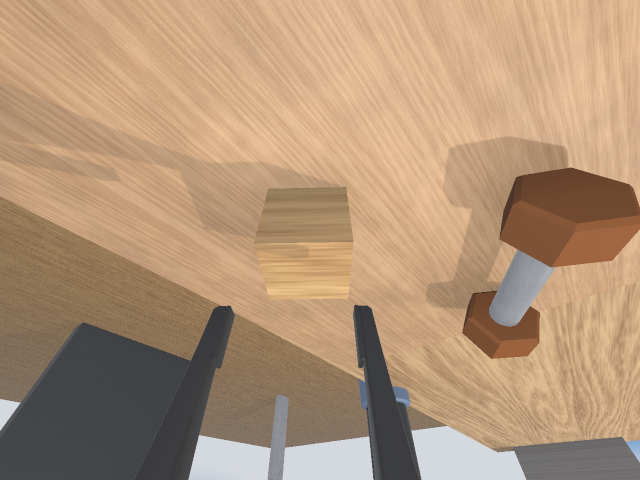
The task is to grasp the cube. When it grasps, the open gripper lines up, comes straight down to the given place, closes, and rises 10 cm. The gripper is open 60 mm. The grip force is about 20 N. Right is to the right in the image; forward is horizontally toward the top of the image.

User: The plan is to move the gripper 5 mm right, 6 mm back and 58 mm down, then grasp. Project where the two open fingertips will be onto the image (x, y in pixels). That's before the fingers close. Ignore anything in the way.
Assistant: (263, 238) and (352, 237)

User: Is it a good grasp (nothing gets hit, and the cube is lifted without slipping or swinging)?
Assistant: Yes
